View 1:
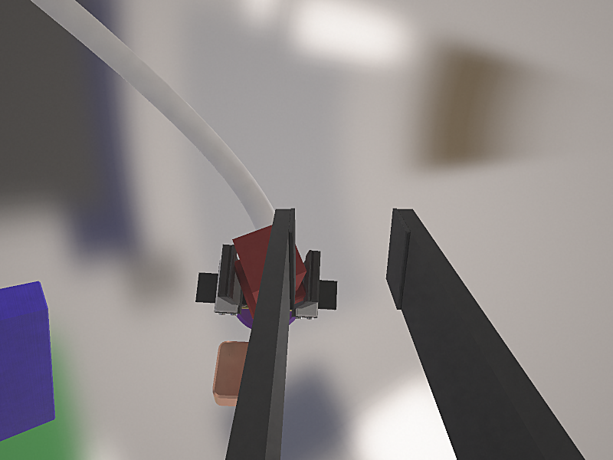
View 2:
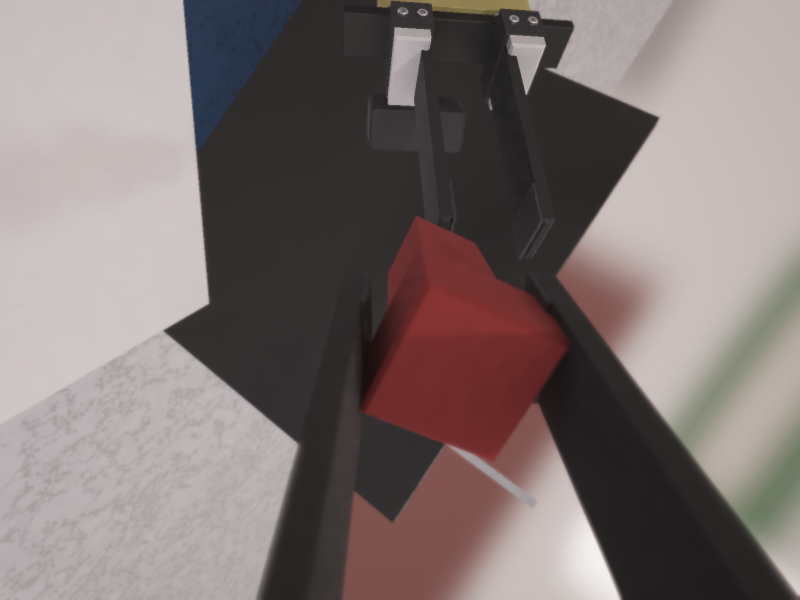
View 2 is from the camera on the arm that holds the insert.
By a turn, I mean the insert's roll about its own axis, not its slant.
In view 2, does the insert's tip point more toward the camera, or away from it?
Away
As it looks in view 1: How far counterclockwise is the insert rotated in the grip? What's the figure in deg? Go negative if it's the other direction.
+25
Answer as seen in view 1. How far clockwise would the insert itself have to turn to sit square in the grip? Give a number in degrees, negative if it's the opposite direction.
+25
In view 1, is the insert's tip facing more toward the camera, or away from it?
Toward
